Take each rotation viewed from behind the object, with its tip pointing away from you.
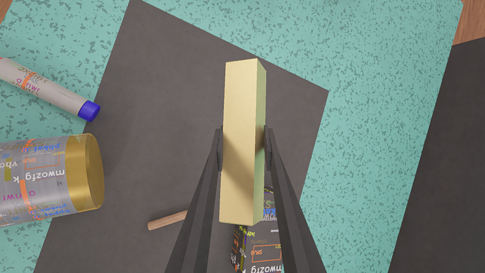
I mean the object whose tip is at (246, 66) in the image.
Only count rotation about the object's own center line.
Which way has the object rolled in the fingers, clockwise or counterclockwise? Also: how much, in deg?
20 deg counterclockwise
